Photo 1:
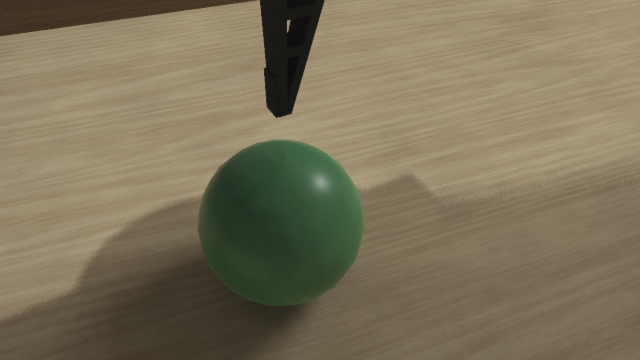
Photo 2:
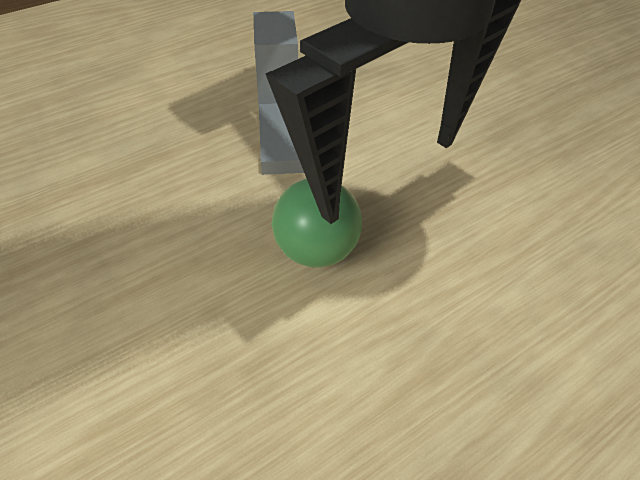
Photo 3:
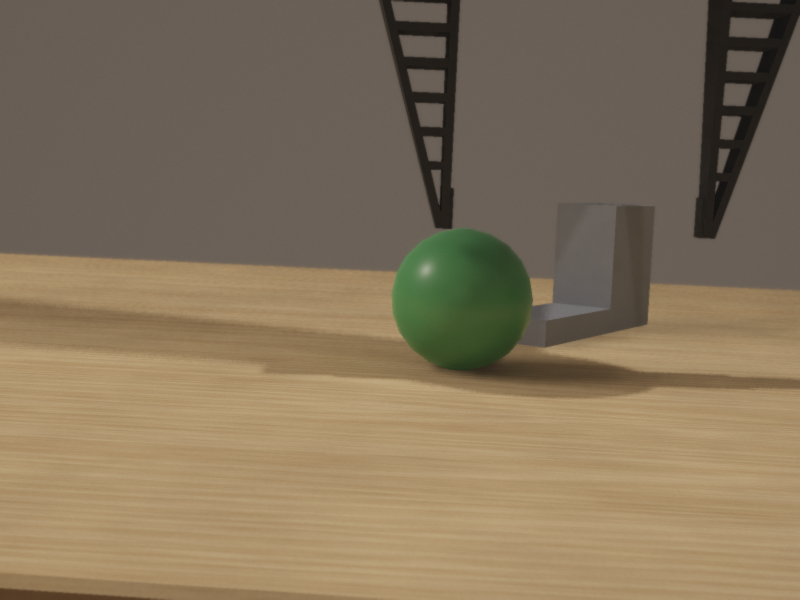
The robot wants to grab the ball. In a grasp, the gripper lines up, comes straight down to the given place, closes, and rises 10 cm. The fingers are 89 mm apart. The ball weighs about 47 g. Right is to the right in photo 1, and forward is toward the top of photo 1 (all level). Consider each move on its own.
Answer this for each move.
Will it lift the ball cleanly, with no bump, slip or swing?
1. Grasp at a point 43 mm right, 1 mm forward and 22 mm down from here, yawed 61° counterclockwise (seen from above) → Yes
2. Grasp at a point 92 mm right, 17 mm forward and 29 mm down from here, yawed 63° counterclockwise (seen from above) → No
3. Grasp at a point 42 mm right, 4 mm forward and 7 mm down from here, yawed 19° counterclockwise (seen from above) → No
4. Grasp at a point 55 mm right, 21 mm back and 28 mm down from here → No
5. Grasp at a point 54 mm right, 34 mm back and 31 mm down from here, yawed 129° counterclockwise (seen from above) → No
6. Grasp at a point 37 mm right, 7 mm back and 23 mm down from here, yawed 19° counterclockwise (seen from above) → Yes
